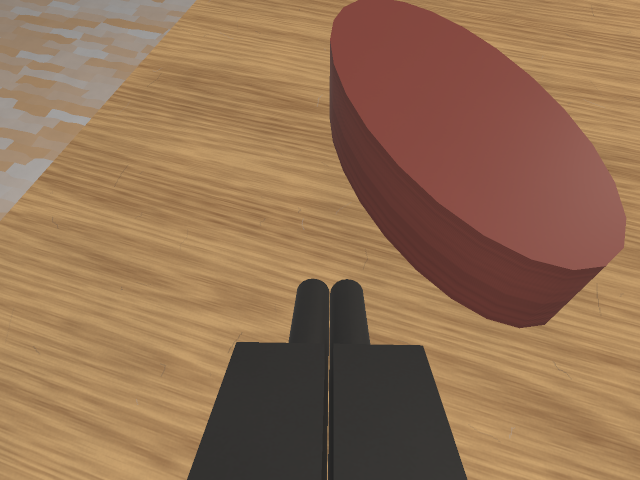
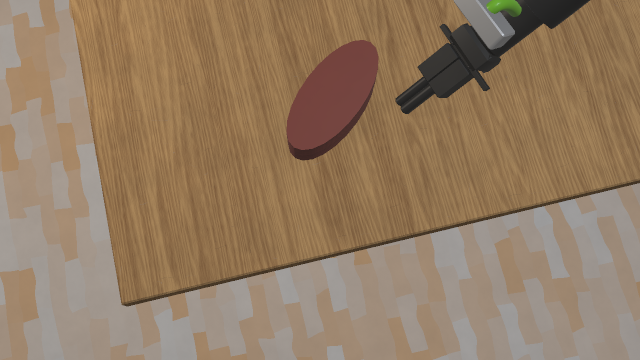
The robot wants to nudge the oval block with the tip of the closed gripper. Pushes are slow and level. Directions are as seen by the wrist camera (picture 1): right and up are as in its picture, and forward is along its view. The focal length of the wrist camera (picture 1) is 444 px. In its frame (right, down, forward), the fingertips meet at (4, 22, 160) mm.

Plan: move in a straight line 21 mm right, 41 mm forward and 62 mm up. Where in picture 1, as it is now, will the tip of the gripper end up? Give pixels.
(373, 151)

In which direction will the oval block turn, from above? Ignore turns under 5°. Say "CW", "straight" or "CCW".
CW
